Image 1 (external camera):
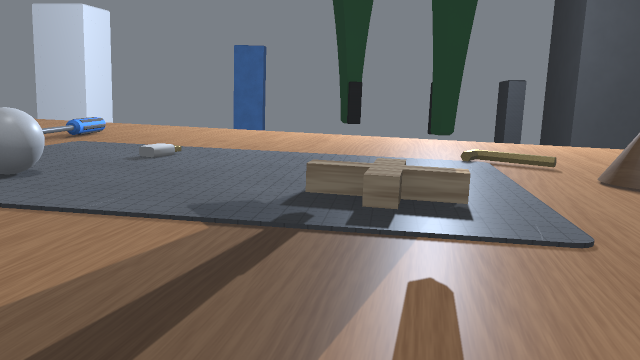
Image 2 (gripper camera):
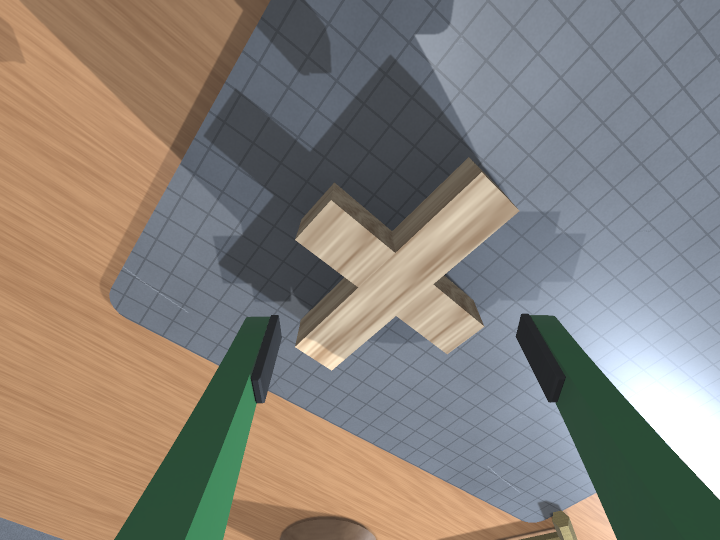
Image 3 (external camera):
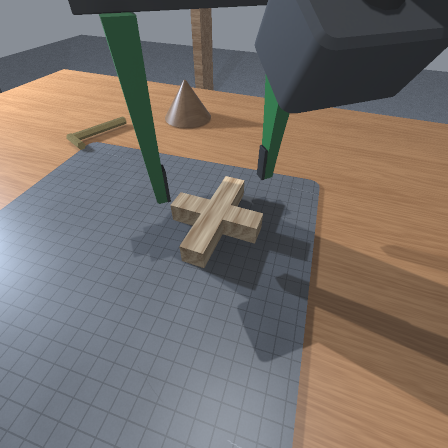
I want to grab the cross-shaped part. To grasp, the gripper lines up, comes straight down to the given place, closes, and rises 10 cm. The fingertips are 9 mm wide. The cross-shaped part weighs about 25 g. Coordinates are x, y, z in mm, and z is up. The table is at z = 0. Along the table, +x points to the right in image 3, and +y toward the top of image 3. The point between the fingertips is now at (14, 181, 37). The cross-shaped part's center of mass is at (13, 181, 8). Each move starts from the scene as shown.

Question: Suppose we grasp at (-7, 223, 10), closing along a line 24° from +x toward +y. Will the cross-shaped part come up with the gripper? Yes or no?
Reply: No

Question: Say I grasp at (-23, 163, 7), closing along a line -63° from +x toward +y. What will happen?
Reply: A finger catches its edge, and pushes it aside.

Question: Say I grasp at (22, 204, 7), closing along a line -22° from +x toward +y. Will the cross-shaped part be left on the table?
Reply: No

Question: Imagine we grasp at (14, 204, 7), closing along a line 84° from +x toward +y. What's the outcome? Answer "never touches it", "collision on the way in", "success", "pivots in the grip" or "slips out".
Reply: collision on the way in

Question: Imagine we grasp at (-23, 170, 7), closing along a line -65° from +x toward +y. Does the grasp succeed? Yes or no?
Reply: No

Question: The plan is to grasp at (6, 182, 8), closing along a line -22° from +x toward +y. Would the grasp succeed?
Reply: No
